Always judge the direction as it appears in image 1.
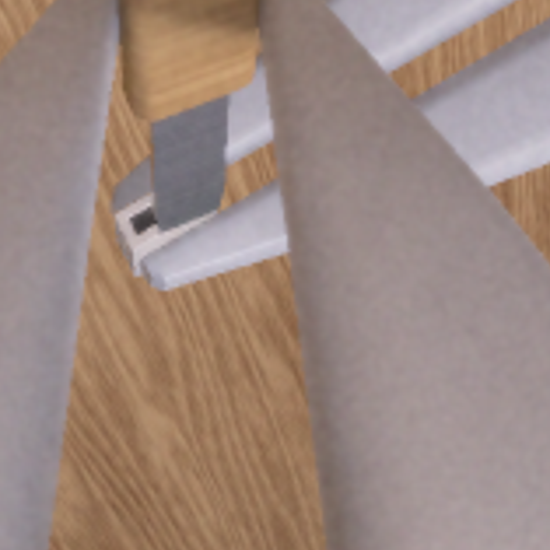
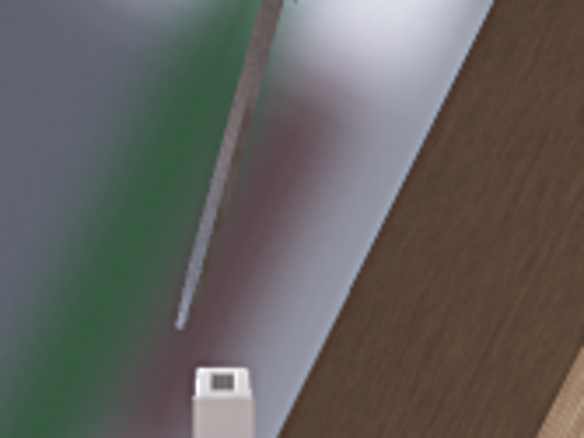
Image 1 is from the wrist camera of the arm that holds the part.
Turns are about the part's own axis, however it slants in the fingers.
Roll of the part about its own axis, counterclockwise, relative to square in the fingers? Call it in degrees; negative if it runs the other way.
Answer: 23
